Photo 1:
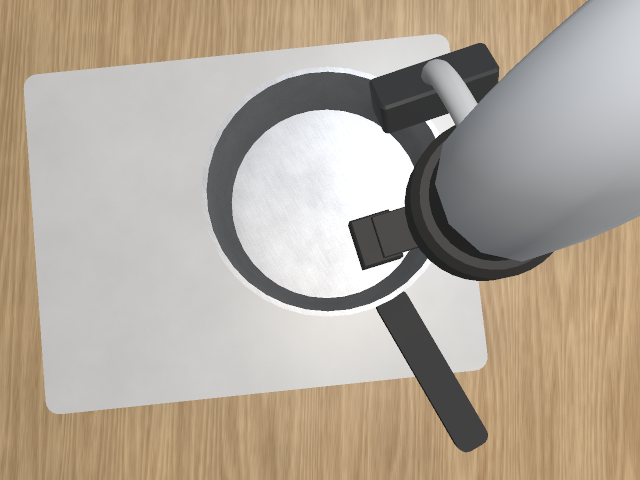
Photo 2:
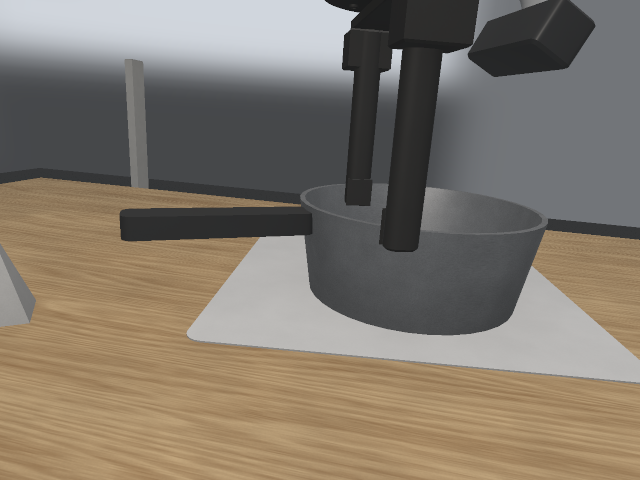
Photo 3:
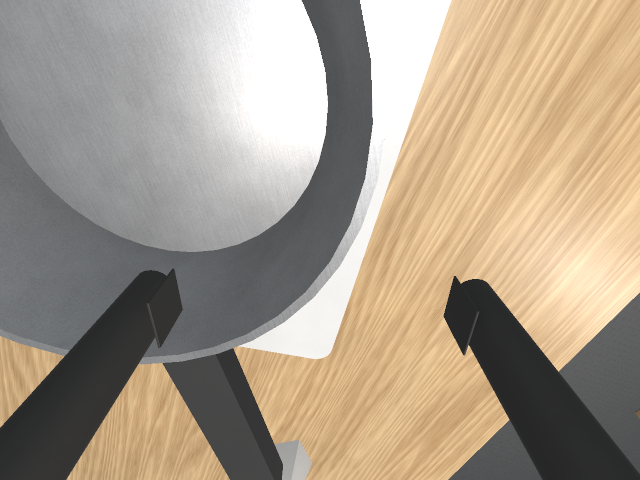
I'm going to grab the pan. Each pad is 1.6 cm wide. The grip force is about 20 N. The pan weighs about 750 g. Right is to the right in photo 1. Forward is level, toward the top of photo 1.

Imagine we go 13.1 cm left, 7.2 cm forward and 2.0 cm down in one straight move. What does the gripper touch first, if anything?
The pan
